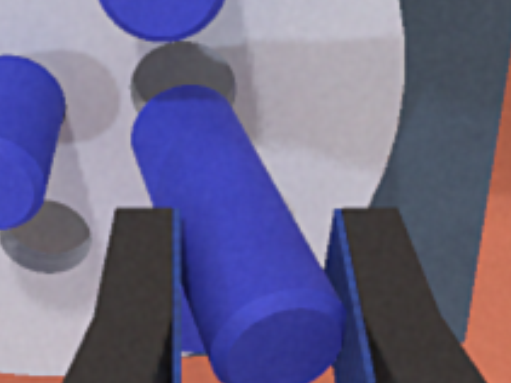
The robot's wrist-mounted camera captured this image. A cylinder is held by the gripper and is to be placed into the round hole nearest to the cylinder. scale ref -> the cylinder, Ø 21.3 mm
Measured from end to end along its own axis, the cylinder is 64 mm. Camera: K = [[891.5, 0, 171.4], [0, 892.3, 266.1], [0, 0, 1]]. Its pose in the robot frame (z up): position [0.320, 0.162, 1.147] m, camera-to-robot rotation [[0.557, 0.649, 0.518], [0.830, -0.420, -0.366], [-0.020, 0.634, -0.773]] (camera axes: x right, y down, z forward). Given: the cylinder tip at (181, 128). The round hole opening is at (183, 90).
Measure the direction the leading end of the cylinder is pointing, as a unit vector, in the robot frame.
[-0.14, -0.20, -0.97]

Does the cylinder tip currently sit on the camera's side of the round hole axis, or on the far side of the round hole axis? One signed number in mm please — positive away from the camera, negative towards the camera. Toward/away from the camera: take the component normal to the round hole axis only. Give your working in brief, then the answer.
Leading end at (181, 128), round hole at (183, 90)
Gap along the axis ≈ 12.6 mm
Pushed straight in, it lands at (182, 97)
Its miss has a component of 7.0 px away from the camera
Scale that way ≈ 4.31 px/mm
Offset = 7.0 / 4.31 = 1.6 mm
=> +1.6

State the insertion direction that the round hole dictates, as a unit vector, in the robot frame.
[0.00, 0.00, -1.00]

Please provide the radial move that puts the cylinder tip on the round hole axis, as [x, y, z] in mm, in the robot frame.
[-1.3, 1.0, 0.0]

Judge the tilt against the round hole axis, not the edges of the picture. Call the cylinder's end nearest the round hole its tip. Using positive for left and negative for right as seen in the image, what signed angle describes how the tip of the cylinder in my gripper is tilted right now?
14°

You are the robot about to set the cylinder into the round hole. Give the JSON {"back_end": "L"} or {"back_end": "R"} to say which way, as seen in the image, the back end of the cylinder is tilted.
{"back_end": "R"}

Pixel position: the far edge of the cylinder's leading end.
(180, 165)

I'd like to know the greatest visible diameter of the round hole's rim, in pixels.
106 px

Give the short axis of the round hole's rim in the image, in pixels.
95 px

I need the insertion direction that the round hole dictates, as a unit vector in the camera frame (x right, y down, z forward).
[0.02, -0.63, 0.77]

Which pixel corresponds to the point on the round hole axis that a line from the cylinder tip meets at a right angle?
(182, 121)
